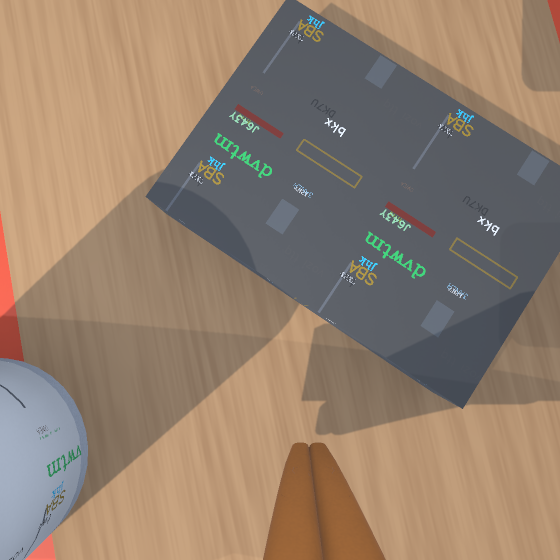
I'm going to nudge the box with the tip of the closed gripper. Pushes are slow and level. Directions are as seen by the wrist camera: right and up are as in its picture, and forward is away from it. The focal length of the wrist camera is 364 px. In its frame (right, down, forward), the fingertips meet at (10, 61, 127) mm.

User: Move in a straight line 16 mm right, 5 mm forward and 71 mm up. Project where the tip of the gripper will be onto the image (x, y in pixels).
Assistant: (351, 250)

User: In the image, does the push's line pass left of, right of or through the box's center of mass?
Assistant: Through it

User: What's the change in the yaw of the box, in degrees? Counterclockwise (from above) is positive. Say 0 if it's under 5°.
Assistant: 0
